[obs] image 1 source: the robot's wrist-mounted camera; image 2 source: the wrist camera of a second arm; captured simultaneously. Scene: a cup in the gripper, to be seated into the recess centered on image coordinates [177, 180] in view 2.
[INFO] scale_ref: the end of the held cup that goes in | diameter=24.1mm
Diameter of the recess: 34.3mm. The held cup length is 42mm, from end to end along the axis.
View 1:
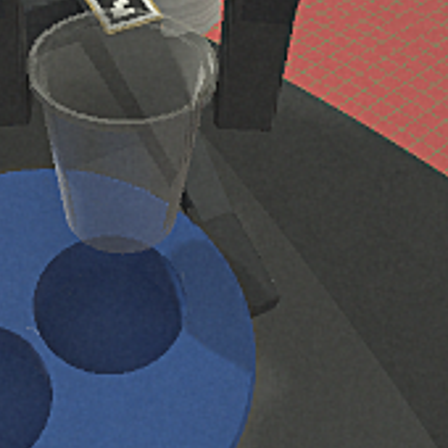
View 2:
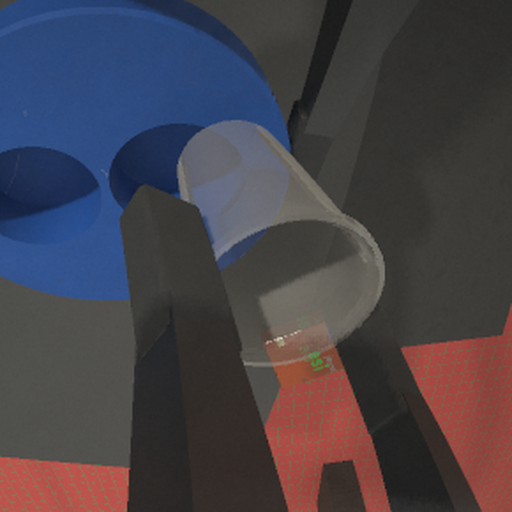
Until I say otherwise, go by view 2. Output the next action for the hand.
Tilt the cup's tail end 7° left and 7° away from the camera, pivoting on its tip. Move the cup 12.9 mm left and 10.9 mm away from the camera. Then guide it straight in.
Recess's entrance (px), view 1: (109, 302)
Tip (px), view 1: (121, 210)
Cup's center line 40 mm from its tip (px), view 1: (122, 67)
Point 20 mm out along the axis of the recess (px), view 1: (108, 260)
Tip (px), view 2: (231, 169)
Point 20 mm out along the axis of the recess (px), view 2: (183, 235)
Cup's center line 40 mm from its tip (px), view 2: (287, 293)
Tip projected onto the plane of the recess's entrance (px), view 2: (224, 138)
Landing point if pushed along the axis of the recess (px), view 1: (121, 237)

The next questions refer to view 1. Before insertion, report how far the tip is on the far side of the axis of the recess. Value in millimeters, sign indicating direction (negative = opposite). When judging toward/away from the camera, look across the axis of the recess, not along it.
16.6

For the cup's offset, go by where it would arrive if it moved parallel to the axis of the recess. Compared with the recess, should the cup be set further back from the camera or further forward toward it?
Further forward
